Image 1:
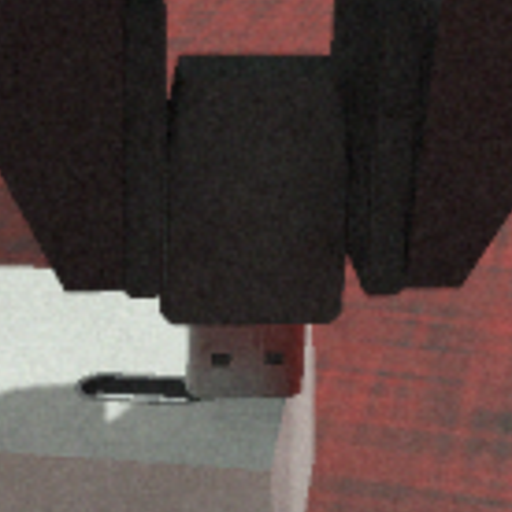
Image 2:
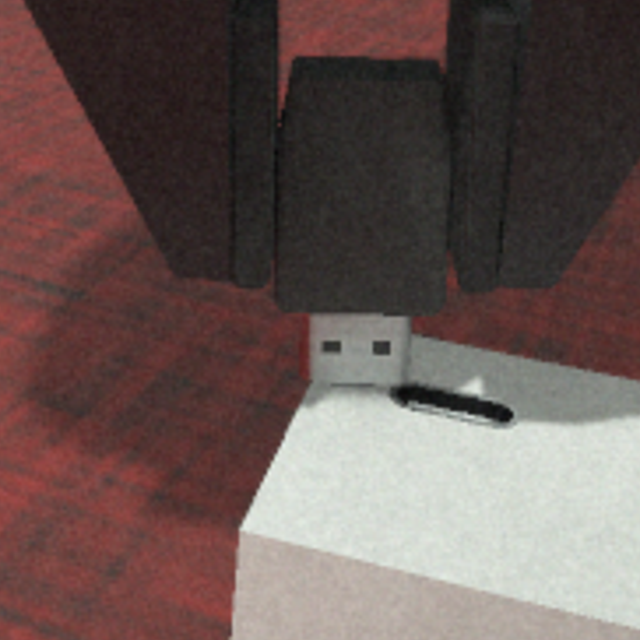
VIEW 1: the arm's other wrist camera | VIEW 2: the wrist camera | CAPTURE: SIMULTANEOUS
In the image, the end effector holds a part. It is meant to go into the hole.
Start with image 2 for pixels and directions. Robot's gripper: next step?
Tilt the part's rear end 3.8° to the right, pivoting on its tip. Twist it 13.9° clockwise, as seen from its rear end. Shift the part 8 mm to the right and 1 mm nearer to the camera. Then push it straight in.
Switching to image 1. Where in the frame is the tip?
(244, 390)
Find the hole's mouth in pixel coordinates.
(140, 388)
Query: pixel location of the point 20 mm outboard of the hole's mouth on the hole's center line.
(121, 130)
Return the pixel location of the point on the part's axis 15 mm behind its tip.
(252, 197)
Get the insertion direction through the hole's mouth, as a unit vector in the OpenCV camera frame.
[0.05, 0.93, 0.36]
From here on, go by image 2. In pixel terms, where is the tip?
(354, 377)
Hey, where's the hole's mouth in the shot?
(453, 404)
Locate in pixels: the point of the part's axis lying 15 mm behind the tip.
(361, 193)
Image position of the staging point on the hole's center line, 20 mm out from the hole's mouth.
(493, 153)
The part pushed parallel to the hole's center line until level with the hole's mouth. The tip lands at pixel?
(353, 382)
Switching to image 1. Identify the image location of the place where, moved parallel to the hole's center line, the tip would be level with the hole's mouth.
(244, 395)
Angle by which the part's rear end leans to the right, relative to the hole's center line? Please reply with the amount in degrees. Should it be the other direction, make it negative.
3.8
